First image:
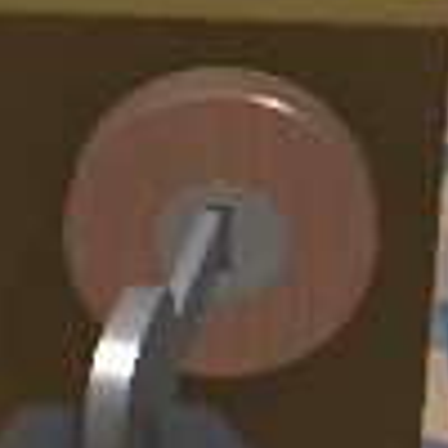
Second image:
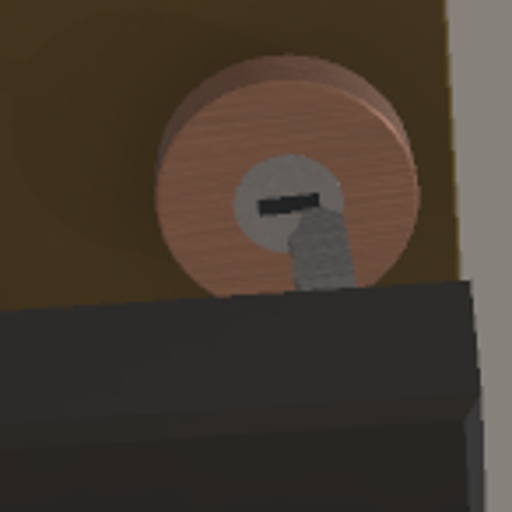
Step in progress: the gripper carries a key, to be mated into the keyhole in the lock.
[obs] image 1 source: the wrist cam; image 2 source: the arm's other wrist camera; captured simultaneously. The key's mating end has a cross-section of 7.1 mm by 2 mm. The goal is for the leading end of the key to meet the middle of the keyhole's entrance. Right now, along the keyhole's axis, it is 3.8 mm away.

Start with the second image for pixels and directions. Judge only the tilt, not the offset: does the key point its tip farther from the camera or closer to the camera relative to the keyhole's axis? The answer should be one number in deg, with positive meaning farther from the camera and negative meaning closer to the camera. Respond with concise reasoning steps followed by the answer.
Tip at [312, 215]
20 mm back along its center line: [321, 283]
If it were straight, that would be at [324, 306]
The difference has a component of 22.1 px closer to the camera
At about 7.98 px/mm, that's 22.1 / 7.98 = 2.8 mm
Its rear end leans asin(2.8 / 20) = 8° that way, so its tip points farther from the camera
=> 8
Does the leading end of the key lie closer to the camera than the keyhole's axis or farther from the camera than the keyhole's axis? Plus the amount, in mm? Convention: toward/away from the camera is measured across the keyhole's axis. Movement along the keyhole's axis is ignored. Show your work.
The second image: tip at [312, 215], keyhole at [288, 204]
The first image: tip at [216, 232], keyhole at [219, 240]
Let g be the gap along the axis, d the offset away from the second image's camera, and s the offset to the right in the second image
s ≈ 2.7 mm
In the second image it looks 1.6 mm out along the axis: 0.48 g + 0.88 d - 0.01 s = 1.6
In the first image it looks -0.4 mm across the axis (right is positive): 1.0 d - 0.04 s = -0.4
Solving: g = 3.9 mm, d = -0.3 mm
=> 0.3 mm closer
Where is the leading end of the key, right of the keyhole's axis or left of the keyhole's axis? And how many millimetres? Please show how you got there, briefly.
Tip at [312, 215], keyhole at [288, 204]
Gap along the axis ≈ 3.8 mm
Pushed straight in, it lands at [310, 200]
Its miss has a component of 22.2 px right
Scale that way ≈ 8.35 px/mm
Offset = 22.2 / 8.35 = 2.7 mm
=> 2.7 mm right
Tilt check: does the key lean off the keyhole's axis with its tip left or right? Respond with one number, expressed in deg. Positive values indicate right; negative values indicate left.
0
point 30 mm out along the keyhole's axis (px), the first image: [208, 387]
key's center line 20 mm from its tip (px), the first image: [177, 324]
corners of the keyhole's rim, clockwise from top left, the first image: [208, 206], [232, 207], [229, 274], [206, 273]
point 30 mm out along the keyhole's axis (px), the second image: [303, 342]
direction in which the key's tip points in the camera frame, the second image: [-0.10, -0.49, 0.87]
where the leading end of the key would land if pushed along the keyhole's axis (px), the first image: [217, 216]
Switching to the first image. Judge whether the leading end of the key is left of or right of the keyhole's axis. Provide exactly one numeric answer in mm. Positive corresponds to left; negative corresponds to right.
0.4
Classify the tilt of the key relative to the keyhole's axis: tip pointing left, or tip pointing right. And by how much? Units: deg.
8° right
